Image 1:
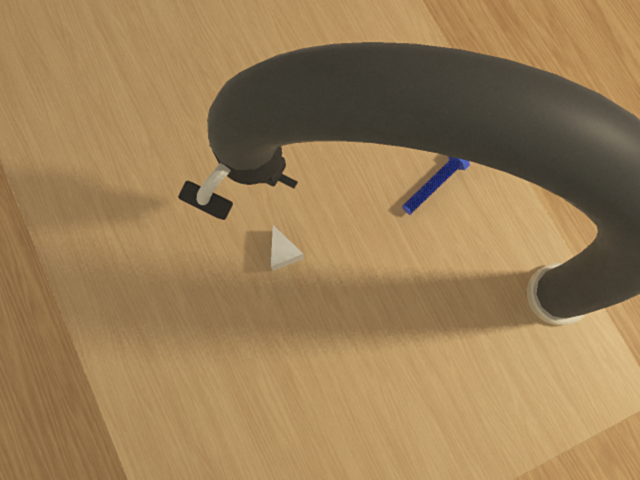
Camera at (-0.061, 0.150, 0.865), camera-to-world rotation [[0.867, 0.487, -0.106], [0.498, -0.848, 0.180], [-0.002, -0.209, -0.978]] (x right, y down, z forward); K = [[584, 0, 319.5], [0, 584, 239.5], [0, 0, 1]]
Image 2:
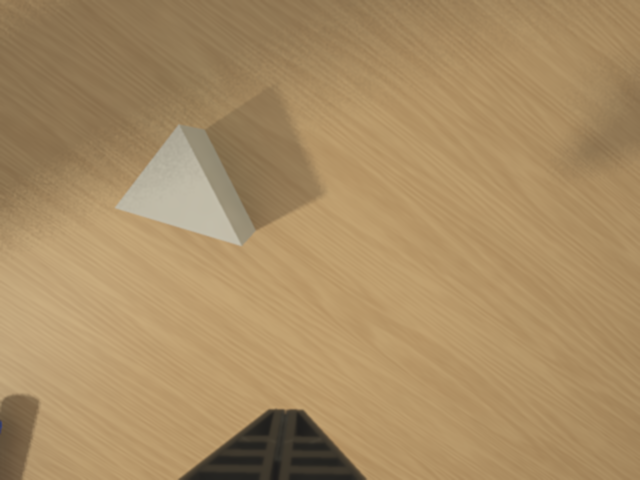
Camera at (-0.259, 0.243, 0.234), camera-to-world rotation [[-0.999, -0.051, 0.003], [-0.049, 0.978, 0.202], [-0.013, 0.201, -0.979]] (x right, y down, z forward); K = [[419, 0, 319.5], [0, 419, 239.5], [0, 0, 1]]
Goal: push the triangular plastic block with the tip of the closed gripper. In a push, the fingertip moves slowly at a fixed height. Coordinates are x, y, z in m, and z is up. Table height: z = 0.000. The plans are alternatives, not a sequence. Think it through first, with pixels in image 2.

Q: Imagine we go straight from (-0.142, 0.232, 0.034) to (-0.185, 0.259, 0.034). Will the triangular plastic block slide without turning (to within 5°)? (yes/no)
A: Center of mass: (192, 190)
Path: (75, 117) to (168, 182)
The line of the push goes through the center of mass.
That leaves almost no lever to turn it.
Answer: yes

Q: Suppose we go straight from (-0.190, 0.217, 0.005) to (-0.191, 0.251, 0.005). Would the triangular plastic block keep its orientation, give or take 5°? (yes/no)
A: Center of mass: (192, 190)
Path: (197, 97) to (199, 163)
Looking along the push, its line passes 0.001 m right of the center of mass.
That leaves almost no lever to turn it.
Answer: yes
